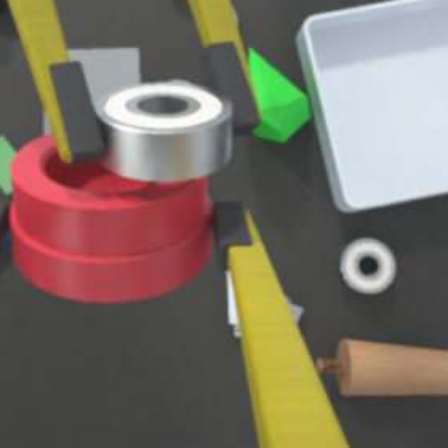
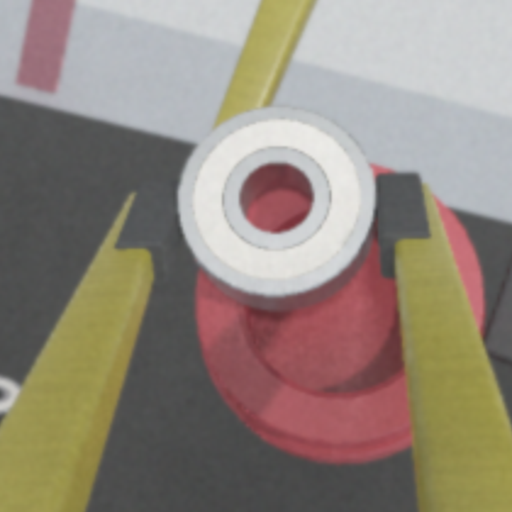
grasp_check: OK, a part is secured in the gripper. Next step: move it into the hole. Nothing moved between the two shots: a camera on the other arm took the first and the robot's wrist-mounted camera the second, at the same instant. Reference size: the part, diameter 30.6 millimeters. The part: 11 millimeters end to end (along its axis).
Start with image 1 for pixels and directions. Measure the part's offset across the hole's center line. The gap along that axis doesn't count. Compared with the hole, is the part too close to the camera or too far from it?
Too close

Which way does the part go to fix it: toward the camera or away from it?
Away from the camera, 8 mm.

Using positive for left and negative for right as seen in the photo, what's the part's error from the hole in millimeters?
-12 mm

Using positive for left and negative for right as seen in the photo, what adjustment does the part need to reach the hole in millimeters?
+12 mm
